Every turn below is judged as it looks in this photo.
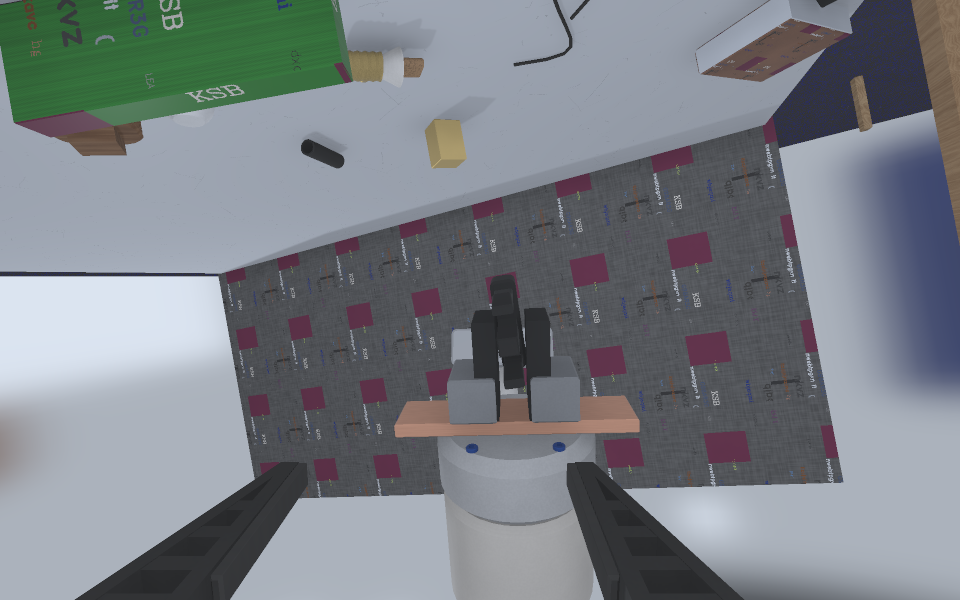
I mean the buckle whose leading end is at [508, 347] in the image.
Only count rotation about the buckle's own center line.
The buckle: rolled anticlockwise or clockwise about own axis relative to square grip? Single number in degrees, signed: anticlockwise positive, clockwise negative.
6

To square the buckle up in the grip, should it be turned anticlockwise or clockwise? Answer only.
clockwise
